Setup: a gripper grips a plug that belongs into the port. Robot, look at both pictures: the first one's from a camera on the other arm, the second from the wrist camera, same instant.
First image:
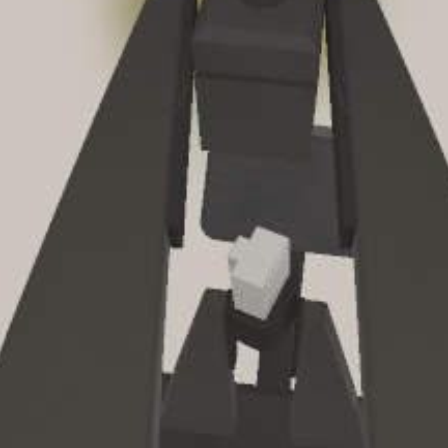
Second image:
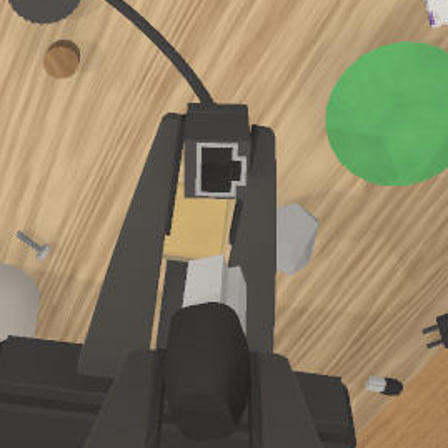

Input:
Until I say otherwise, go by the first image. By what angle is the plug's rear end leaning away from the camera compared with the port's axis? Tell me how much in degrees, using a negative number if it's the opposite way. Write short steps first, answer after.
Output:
Tip at [259, 255]
30 mm back along its center line: [265, 321]
If it were straight, that would be at [259, 320]
The difference has a component of 1.2 px toward the camera
At about 4.16 px/mm, that's 1.2 / 4.16 = 0.3 mm
Its rear end leans asin(0.3 / 30) = 1° that way, so its tip points away from the camera
Final answer: -1
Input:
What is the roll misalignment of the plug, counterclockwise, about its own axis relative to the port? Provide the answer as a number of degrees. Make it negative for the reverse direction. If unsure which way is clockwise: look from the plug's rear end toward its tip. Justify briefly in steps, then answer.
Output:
Across its tip, its midline runs from [238, 247] to [281, 264]
Matched to the port, that would run from [236, 253] to [283, 257]
So it's rolled about 18° counterclockwise
Final answer: 18
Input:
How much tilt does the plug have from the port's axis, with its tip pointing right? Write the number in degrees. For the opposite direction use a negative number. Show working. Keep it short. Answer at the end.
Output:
Tip at [259, 255]
30 mm back along its center line: [265, 321]
If it were straight, that would be at [259, 320]
The difference has a component of 5.6 px right
At about 4.65 px/mm, that's 5.6 / 4.65 = 1.2 mm
Its rear end leans asin(1.2 / 30) = 2° that way, so its tip points left
Final answer: -2
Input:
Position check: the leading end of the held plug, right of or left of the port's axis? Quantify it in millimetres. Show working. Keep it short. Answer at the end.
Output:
Tip at [259, 255], port at [262, 112]
Gap along the axis ≈ 40.8 mm
Pushed straight in, it lands at [259, 121]
Its miss has a component of 2.2 px left
Scale that way ≈ 6.88 px/mm
Offset = 2.2 / 6.88 = 0.3 mm
Final answer: Left, 0.3 mm
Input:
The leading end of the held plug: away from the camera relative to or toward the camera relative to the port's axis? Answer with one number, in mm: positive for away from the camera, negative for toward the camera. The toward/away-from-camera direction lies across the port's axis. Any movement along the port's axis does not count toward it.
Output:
-1.7
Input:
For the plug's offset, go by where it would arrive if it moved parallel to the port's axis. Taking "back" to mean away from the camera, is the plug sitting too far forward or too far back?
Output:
too far forward
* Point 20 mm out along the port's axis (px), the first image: [261, 187]
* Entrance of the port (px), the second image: [216, 170]
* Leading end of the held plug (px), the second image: [215, 280]
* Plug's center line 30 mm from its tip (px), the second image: [204, 399]
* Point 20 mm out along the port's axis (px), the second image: [215, 214]
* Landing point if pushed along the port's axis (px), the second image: [216, 176]
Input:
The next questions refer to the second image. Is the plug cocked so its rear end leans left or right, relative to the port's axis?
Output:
Left
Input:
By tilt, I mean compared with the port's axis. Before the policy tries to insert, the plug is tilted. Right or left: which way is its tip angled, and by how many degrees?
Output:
Right, 2 degrees
